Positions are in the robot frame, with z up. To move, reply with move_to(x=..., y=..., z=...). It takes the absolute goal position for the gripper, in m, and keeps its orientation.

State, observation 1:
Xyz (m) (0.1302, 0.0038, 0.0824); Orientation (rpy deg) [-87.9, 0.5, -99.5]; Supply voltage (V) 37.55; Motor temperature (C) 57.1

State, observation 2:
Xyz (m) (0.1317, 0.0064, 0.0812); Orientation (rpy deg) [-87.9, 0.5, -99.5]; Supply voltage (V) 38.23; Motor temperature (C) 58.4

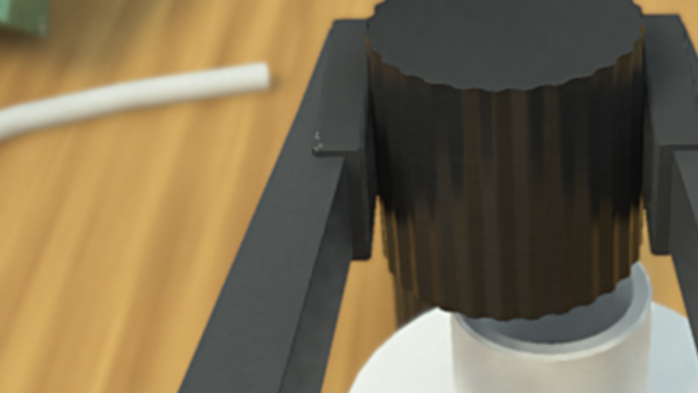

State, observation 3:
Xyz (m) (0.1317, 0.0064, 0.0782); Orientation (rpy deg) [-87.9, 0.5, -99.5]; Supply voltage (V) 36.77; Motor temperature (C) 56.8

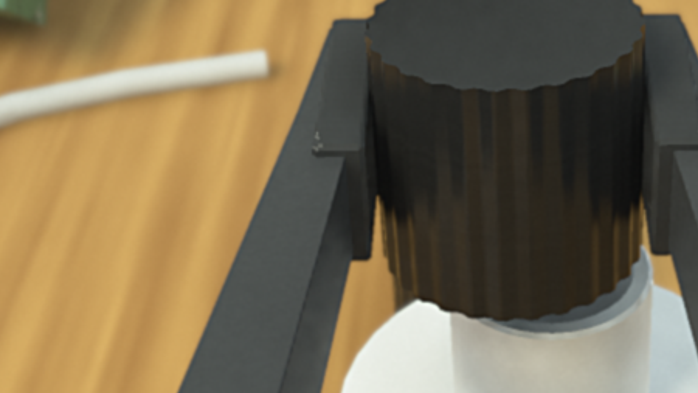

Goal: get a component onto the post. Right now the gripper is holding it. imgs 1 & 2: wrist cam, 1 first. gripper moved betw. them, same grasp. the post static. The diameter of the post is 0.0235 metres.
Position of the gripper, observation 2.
(0.1317, 0.0064, 0.0812)
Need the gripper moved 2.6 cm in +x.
move_to(x=0.1577, y=0.0064, z=0.0782)
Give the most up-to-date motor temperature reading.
56.8 C
